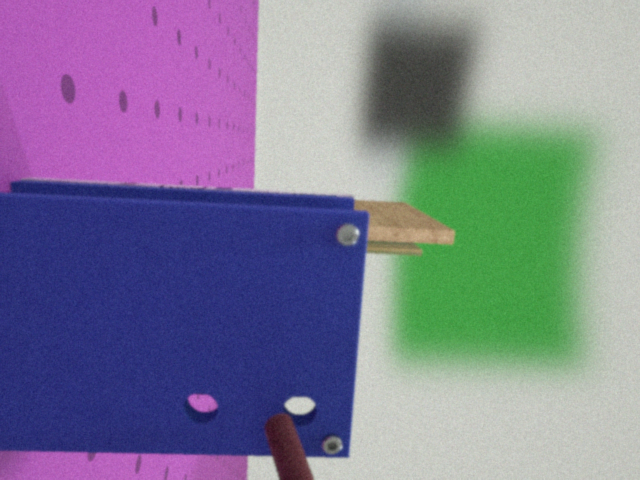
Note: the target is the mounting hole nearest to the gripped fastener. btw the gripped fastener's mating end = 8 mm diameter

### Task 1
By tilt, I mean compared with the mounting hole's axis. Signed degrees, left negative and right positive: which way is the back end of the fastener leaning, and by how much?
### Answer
+18°

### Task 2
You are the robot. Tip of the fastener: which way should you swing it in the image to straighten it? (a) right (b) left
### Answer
a

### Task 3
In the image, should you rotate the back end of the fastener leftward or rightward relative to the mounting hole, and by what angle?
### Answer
Leftward, 18°

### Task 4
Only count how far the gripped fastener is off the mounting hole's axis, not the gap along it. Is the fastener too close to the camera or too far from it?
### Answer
Too far

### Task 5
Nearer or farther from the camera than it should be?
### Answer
farther

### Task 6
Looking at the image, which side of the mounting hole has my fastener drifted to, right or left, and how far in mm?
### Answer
Left, 5.9 mm

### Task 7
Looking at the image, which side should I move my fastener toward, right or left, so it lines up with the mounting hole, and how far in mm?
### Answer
Right, 5.9 mm

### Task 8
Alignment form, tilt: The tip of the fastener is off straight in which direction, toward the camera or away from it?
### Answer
The tip is off straight by 11° toward the camera.

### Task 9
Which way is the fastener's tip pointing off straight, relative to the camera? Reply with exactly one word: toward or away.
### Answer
toward

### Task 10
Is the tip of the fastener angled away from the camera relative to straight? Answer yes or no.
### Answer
no
